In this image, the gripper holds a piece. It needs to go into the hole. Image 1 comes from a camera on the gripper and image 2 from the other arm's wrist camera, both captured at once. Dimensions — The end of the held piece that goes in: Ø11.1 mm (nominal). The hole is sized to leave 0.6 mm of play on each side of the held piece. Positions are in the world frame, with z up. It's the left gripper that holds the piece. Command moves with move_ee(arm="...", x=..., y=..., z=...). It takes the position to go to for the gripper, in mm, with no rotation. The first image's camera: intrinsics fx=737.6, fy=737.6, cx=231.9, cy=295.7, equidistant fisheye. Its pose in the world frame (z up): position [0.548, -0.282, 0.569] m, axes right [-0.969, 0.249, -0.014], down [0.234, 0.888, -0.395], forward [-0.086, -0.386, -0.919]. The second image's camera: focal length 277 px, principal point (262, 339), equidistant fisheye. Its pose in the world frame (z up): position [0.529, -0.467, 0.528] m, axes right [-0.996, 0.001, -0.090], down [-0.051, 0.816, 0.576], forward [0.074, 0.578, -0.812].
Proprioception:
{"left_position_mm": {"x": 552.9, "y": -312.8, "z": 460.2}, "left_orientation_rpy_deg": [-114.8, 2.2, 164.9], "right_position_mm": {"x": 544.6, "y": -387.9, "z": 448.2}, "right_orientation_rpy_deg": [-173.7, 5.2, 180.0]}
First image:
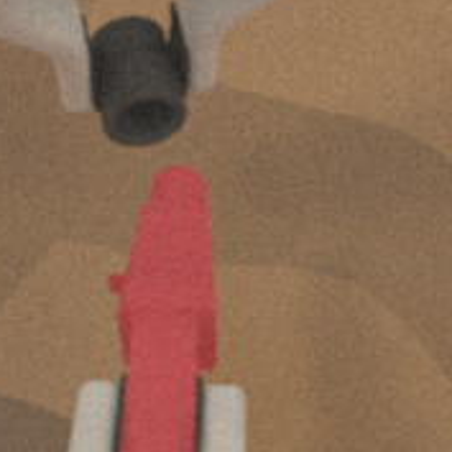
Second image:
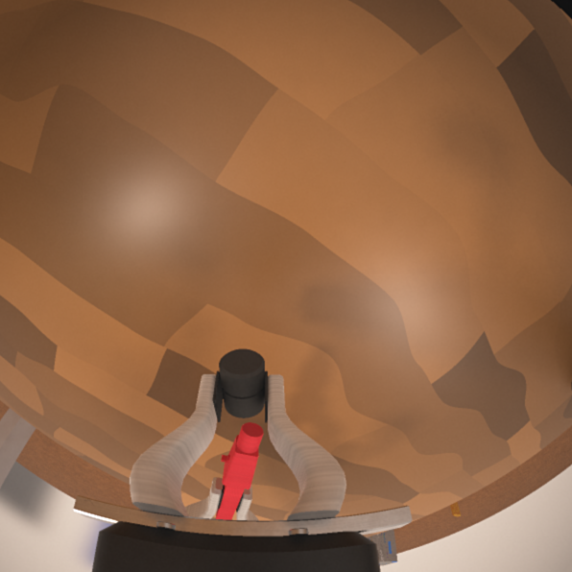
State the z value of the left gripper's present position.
460.2
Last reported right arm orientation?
[-173.7, 5.2, 180.0]
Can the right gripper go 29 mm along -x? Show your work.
Now at {"x": 544.6, "y": -387.9, "z": 448.2}
Move by {"x": -29.0, "y": 0.0, "z": 0.0}
x: 544.6 - 29.0 = 515.6
y: -387.9 + 0.0 = -387.9
z: 448.2 + 0.0 = 448.2
Final answer: move_ee(arm="right", x=515.6, y=-387.9, z=448.2)
